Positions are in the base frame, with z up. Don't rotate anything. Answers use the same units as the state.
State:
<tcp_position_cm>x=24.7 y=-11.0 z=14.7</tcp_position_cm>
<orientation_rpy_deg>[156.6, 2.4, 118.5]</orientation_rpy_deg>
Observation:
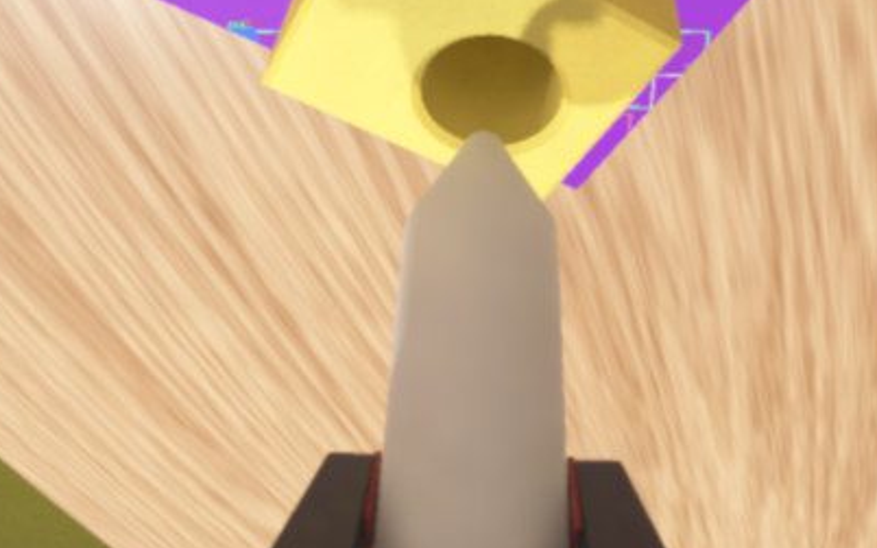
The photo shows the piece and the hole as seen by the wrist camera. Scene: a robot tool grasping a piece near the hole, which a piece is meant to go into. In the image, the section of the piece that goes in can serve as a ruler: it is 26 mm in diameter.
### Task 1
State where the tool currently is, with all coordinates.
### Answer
x=24.7 y=-11.0 z=14.7
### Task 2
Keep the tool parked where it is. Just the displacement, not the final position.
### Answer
x=0.0 y=0.0 z=0.0
